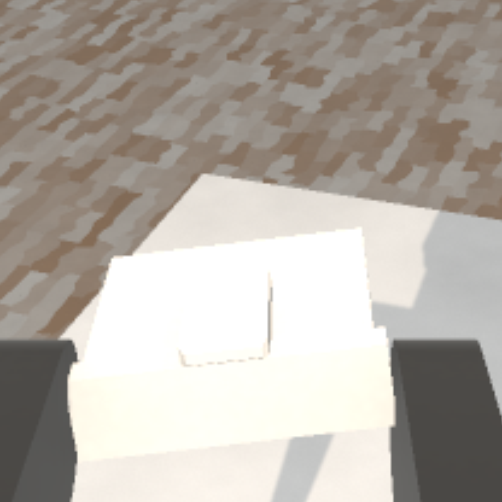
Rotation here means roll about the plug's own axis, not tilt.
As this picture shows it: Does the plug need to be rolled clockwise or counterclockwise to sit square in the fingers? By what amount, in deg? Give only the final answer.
Clockwise, 7 deg
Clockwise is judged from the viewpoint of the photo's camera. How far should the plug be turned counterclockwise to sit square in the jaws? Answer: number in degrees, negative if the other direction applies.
-7
